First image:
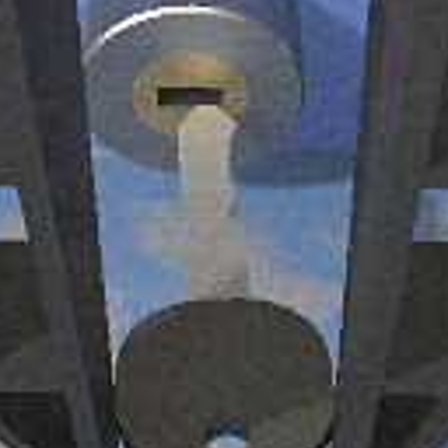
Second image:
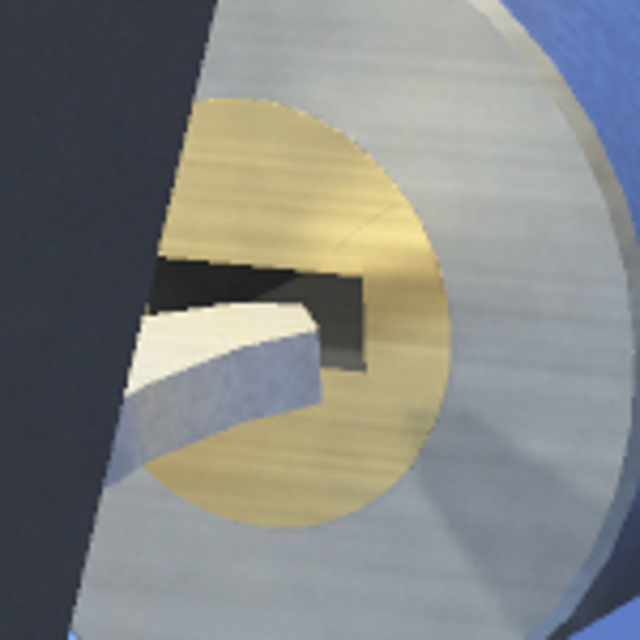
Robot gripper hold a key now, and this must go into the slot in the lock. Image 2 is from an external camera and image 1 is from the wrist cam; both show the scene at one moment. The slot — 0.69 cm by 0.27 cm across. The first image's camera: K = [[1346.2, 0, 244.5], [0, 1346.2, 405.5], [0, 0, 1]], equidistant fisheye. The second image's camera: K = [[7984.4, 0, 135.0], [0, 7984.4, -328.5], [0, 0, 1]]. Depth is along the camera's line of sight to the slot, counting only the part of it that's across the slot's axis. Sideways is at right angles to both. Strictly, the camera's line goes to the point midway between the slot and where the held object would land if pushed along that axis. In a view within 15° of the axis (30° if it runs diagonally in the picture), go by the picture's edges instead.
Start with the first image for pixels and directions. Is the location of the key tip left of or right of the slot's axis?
Right

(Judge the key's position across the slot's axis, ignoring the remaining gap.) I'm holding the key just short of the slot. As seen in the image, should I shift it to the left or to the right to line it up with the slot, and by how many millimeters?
To the left, 1.8 mm

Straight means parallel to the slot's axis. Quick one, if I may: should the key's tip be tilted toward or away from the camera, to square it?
Toward

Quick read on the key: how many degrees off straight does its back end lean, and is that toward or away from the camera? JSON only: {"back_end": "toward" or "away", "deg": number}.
{"back_end": "toward", "deg": 3}

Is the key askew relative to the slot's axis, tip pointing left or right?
Left
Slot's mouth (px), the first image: (190, 97)
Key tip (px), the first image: (207, 112)
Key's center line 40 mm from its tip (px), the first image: (226, 425)
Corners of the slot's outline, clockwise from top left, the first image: (157, 87), (223, 88), (222, 107), (157, 106)
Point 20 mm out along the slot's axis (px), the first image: (188, 240)
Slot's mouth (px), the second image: (255, 313)
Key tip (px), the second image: (273, 340)
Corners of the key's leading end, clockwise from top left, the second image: (241, 302), (302, 305), (305, 378), (245, 375)
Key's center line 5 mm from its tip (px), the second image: (189, 376)
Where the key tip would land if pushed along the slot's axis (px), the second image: (313, 320)
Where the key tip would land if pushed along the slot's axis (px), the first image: (207, 97)

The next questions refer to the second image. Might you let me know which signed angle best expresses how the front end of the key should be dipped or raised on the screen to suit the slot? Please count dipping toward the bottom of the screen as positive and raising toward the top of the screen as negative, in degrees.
-2°

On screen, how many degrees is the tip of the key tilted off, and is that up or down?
2°, down
